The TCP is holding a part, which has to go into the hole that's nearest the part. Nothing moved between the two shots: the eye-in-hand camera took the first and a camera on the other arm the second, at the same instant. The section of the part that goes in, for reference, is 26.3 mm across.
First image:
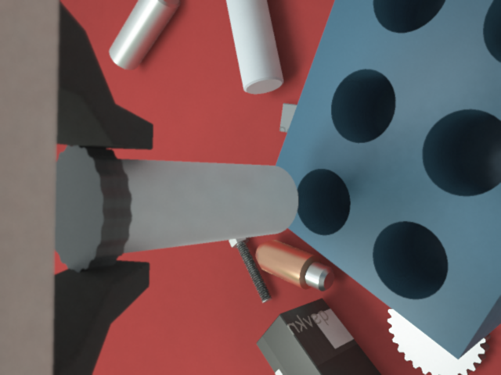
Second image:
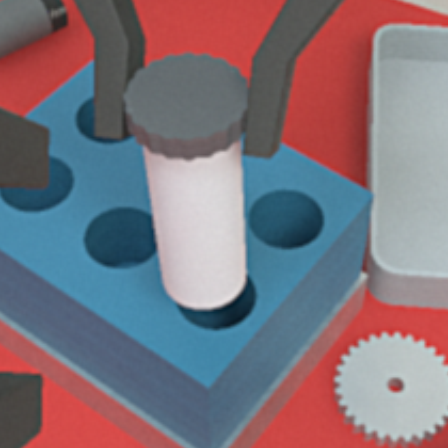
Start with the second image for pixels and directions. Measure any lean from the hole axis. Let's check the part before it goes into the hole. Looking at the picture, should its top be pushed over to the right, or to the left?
Right
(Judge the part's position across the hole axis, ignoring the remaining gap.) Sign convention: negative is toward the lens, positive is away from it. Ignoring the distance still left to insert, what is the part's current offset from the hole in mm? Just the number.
-7
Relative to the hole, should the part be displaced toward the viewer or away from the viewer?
Away from the viewer
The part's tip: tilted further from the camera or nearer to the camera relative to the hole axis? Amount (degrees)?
2 deg nearer
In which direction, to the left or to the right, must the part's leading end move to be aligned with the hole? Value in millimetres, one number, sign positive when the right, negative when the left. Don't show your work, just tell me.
4
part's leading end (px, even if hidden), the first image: (272, 199)
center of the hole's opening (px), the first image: (321, 202)
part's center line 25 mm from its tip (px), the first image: (225, 201)
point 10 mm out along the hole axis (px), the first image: (306, 203)
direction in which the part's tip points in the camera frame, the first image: [0.69, -0.01, 0.72]
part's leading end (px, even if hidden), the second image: (204, 276)
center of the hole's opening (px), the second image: (216, 295)
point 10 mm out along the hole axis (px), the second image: (215, 278)
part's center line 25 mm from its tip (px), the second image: (199, 226)
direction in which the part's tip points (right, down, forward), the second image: [0.00, 0.63, 0.77]
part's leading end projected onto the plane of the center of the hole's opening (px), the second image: (206, 312)
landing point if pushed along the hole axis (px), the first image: (307, 196)
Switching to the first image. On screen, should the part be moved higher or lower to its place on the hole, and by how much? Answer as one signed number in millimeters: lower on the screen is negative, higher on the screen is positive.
-3 mm
